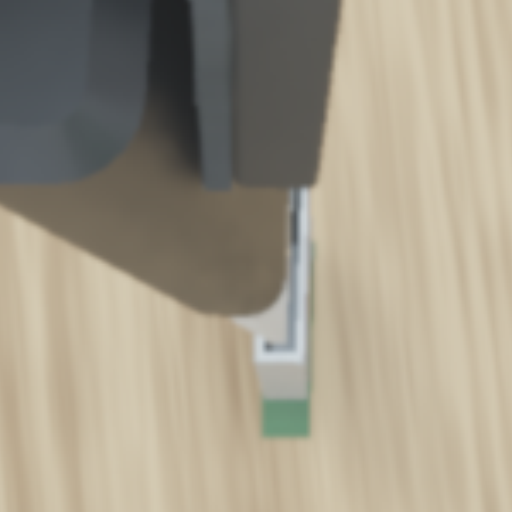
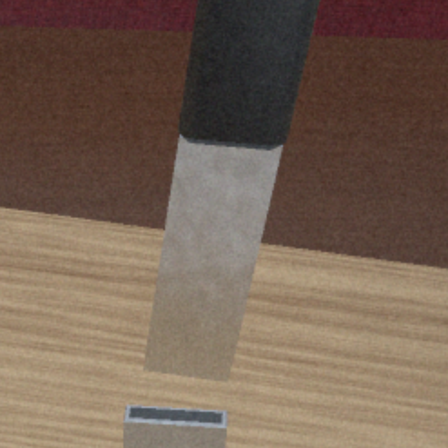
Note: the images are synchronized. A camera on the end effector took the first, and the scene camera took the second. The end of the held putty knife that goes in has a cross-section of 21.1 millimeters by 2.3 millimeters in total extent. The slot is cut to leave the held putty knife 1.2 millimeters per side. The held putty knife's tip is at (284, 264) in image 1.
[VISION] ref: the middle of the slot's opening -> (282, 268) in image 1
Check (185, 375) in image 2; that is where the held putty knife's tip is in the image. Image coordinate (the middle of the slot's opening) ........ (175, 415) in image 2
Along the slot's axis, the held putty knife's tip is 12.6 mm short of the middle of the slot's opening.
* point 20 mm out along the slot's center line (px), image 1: (279, 238)
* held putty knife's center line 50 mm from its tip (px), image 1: (249, 216)
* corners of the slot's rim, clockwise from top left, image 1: (269, 187), (301, 187), (296, 353), (263, 352)
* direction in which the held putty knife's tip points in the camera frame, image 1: [0.04, 0.20, 0.98]
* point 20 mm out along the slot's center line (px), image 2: (178, 351)
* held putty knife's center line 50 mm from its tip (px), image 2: (218, 199)
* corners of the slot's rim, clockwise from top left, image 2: (130, 406), (222, 412), (222, 423), (128, 417)
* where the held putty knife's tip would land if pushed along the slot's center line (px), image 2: (183, 414)
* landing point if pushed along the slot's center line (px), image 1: (286, 282)
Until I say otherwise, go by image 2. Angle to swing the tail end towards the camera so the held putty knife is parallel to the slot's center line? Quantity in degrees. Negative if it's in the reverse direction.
-3
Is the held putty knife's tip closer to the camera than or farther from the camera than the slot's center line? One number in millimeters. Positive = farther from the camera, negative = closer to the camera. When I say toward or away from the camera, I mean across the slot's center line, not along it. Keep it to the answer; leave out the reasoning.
+0.5
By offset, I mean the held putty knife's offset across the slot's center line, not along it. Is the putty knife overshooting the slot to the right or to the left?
right
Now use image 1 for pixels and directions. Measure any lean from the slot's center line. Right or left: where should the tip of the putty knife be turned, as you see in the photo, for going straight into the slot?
left
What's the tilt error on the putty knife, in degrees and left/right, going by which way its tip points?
3° right
